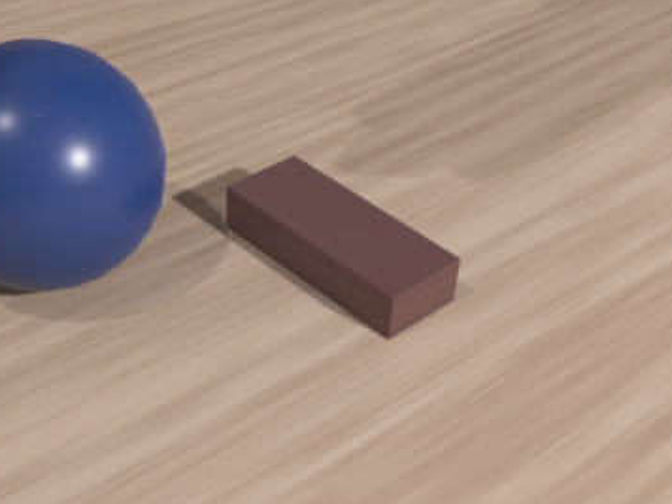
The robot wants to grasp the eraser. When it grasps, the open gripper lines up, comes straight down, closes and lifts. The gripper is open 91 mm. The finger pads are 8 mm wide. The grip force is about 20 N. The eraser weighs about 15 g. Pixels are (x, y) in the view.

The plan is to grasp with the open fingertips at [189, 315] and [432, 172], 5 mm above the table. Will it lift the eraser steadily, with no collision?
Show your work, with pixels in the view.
Way in: clear.
The fingers overlap it by 8 mm from their tips.
Width at the pads: 23 mm
Once gripped, the pads press on it head-on.
Weight: about 15 g
Center of mass: [338, 242], 5 mm horizontally from the middle of where it's gripped
The pads can hold that.
Answer: Yes.
